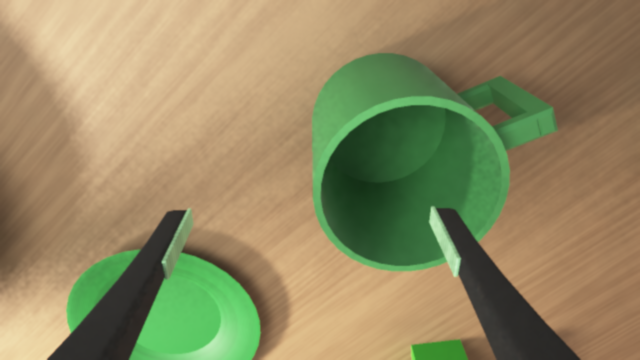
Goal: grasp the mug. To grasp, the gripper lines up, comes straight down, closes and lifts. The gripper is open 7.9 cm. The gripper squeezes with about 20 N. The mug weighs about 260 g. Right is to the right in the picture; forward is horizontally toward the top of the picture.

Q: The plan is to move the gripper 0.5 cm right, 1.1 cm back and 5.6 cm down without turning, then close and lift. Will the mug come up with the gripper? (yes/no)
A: yes

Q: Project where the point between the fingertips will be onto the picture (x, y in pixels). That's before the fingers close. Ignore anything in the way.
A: (321, 173)

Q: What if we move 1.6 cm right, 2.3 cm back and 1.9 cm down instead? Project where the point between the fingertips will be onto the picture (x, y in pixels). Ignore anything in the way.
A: (353, 240)

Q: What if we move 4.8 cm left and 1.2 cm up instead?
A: (154, 236)

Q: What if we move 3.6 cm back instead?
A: (312, 300)

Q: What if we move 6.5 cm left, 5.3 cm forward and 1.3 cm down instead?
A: (96, 45)
